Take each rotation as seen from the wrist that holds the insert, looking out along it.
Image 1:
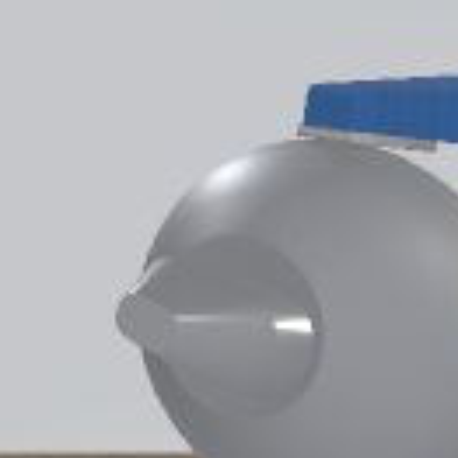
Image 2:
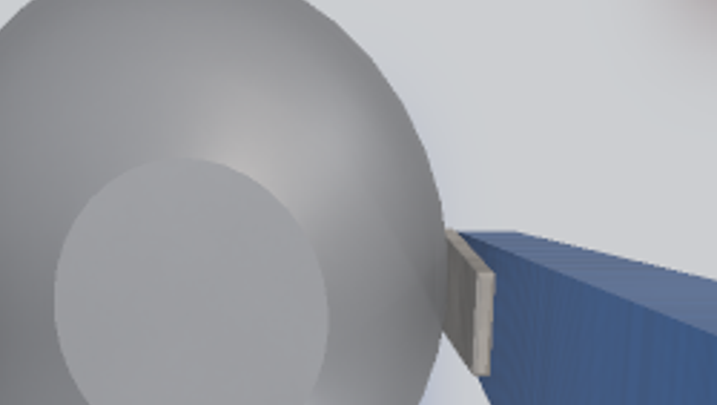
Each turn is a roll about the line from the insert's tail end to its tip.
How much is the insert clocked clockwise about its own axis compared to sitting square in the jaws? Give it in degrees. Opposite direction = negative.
-15
